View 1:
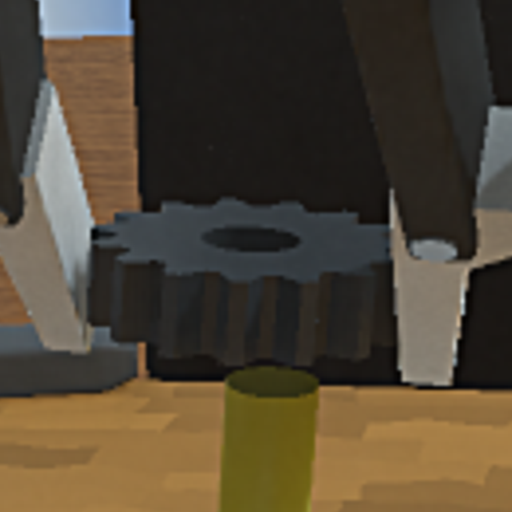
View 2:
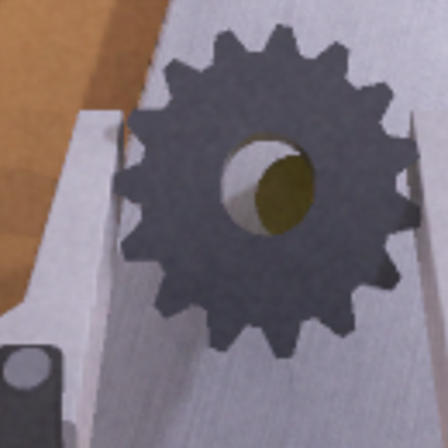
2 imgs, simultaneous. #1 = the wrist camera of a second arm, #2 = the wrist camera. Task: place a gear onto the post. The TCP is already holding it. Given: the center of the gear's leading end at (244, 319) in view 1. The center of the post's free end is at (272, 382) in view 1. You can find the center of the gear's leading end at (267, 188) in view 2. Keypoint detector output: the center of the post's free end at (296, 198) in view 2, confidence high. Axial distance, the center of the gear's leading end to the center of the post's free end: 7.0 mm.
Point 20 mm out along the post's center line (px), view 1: (283, 217)
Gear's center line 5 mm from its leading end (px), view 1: (248, 278)
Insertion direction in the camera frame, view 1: [0.03, 0.91, 0.42]
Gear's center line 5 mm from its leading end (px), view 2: (267, 185)
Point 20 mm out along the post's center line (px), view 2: (300, 195)
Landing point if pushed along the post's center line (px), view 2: (267, 190)
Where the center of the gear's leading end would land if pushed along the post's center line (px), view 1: (241, 376)

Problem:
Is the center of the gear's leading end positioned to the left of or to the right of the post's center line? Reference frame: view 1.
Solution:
Left

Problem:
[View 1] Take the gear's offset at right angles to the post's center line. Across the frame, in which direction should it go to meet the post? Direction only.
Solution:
right

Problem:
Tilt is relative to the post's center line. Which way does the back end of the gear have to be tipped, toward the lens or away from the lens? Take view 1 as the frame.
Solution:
Toward the lens

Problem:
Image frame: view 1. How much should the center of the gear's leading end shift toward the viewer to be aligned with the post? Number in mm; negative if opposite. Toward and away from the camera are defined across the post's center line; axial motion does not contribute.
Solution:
+2

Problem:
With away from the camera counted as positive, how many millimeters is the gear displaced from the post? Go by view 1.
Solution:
2 mm
